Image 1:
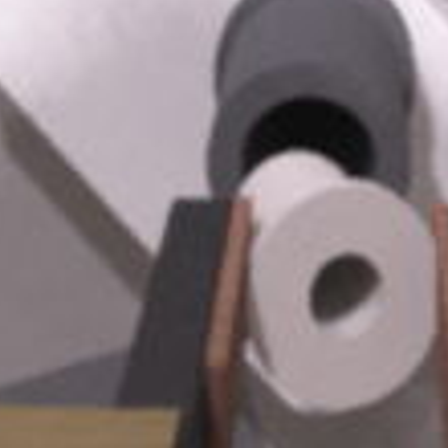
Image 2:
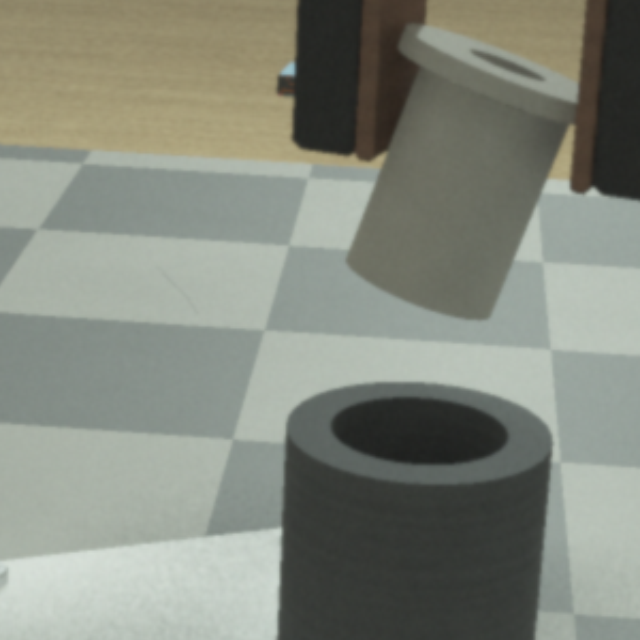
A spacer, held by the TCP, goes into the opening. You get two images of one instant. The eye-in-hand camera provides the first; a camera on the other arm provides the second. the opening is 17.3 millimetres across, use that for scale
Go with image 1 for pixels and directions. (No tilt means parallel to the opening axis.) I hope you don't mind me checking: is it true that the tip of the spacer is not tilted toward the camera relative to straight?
Yes

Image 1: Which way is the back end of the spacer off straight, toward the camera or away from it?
Toward the camera, by 11.0°.

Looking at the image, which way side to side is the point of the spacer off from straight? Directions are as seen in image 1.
Left

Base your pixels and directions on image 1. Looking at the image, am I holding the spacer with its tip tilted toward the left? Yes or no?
Yes

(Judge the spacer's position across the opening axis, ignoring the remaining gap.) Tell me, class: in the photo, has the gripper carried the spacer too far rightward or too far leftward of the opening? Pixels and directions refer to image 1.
It has carried it too far leftward.

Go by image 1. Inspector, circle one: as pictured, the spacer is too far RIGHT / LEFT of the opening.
Left

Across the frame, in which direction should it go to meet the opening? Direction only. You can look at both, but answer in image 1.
right
